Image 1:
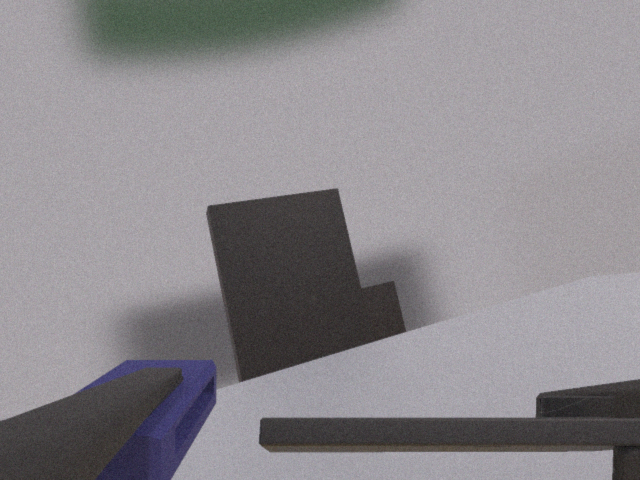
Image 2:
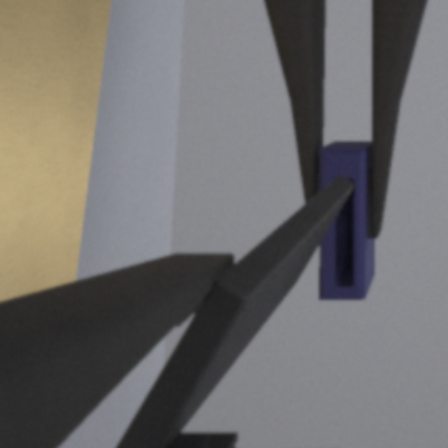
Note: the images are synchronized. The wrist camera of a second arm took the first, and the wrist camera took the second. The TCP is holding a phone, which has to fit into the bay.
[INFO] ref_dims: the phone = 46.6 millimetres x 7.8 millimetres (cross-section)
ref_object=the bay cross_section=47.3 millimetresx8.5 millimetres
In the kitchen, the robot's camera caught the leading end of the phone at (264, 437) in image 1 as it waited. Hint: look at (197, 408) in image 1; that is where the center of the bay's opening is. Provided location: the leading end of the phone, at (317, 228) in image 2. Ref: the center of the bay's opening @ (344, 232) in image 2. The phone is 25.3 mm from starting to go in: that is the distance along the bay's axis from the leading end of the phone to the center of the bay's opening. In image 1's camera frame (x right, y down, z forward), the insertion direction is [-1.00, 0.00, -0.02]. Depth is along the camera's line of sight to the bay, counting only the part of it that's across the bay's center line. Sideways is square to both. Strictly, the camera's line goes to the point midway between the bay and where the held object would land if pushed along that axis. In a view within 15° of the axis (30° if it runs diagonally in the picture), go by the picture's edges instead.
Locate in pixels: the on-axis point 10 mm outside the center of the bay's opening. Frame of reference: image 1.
(225, 408)
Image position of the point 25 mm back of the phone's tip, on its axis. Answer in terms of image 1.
(336, 437)
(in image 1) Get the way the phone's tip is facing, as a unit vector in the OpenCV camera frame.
[-1.00, -0.02, -0.05]
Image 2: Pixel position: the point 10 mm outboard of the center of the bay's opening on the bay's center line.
(341, 238)
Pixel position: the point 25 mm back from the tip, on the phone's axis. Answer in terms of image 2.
(302, 245)
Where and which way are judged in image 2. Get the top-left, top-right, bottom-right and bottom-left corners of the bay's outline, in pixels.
(335, 178), (354, 178), (354, 287), (334, 287)
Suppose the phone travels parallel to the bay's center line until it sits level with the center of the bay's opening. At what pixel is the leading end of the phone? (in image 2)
(329, 216)
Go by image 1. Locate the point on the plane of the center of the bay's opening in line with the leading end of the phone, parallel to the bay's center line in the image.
(191, 437)
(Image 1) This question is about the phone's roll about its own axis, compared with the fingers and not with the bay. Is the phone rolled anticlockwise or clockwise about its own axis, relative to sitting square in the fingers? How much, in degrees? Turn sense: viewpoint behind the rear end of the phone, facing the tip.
Clockwise, 31.3°
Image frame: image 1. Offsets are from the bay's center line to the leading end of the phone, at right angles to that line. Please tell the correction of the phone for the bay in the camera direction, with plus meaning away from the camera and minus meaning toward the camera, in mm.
+3.7 mm
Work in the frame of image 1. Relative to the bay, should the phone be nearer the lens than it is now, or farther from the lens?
Farther
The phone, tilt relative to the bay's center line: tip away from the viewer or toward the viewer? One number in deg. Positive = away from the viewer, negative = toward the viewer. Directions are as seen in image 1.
-1.9
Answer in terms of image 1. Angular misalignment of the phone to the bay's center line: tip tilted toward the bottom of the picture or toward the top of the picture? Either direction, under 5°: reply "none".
none
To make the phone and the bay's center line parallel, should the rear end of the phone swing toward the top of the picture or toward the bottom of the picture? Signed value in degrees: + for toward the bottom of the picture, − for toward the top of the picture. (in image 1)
-0.5
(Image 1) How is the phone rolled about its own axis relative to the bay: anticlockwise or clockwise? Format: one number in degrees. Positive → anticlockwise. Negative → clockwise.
-30.8
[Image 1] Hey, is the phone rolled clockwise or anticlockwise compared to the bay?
Clockwise
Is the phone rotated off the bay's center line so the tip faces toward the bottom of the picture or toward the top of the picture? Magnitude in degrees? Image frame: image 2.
Up, 1.5°
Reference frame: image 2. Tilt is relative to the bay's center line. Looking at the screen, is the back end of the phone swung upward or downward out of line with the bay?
downward
